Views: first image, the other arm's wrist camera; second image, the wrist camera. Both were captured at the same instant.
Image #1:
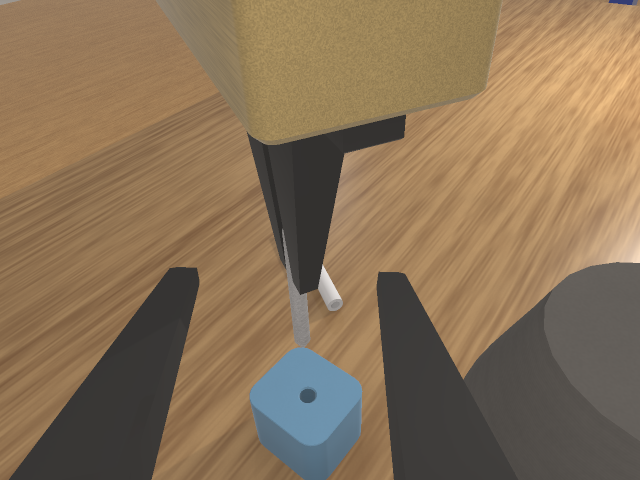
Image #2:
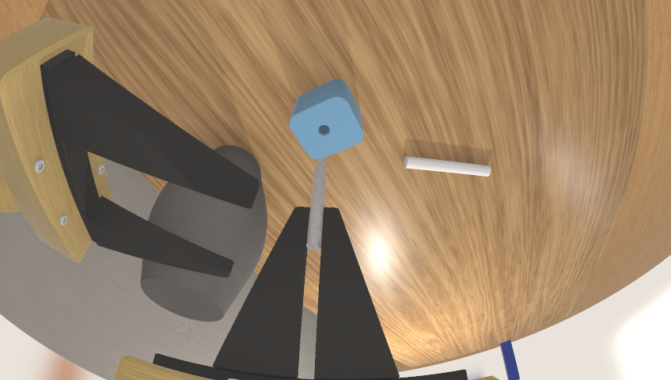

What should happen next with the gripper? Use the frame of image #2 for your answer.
It's lined up and straight, so guide it straight in.
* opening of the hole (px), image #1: [307, 395]
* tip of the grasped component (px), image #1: [302, 345]
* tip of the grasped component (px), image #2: [321, 161]
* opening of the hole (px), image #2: [323, 130]
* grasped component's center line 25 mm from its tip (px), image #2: [318, 190]
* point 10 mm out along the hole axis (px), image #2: [323, 137]
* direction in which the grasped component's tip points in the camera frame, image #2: [0.01, -0.66, 0.75]
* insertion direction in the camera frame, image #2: [0.01, -0.66, 0.75]
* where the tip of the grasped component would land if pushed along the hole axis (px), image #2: [323, 130]
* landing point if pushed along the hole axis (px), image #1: [307, 394]
